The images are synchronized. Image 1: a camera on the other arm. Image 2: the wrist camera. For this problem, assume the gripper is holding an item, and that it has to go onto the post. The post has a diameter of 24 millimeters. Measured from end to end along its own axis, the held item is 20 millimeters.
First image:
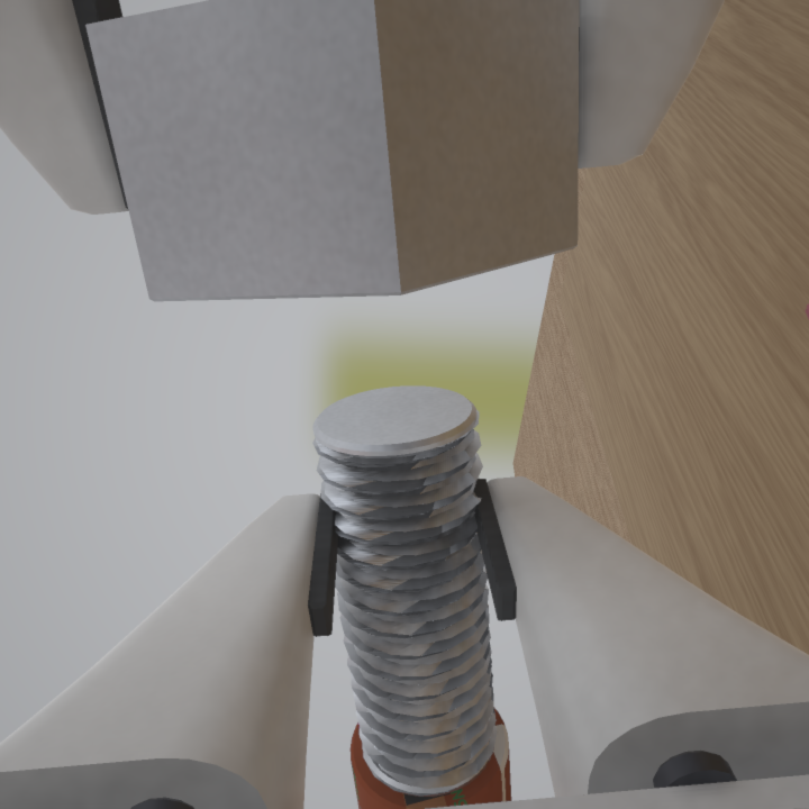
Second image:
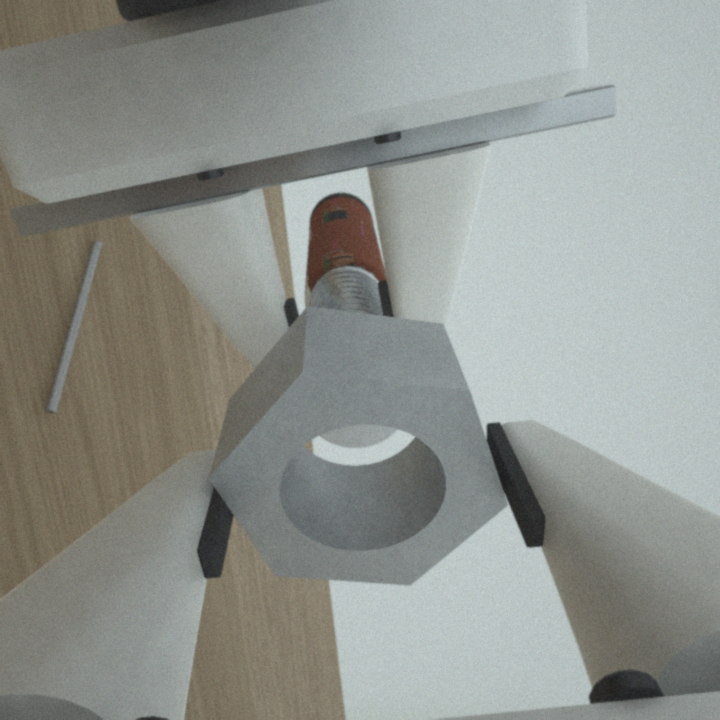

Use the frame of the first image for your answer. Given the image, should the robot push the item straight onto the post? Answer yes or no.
No. Move the item 2.3 mm to the right and 15.9 mm away from the viewer. Then push it straight on.
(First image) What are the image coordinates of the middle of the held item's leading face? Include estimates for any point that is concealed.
(357, 258)
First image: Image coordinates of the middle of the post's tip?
(394, 412)
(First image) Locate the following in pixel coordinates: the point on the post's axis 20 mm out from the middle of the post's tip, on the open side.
(379, 268)
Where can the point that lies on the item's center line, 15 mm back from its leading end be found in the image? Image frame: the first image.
(339, 100)
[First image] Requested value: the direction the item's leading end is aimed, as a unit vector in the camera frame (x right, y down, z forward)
[0.09, 0.93, 0.36]
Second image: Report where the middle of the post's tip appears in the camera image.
(357, 409)
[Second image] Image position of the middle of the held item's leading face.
(356, 411)
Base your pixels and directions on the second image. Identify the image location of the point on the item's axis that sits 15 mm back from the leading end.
(361, 467)
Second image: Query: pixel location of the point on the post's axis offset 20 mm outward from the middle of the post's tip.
(362, 468)
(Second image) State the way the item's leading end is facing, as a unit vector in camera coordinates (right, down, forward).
[-0.05, -0.50, 0.87]
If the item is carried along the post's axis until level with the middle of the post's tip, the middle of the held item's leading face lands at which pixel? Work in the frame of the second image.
(351, 347)
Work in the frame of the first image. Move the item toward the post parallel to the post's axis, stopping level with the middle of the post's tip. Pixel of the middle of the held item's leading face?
(381, 463)
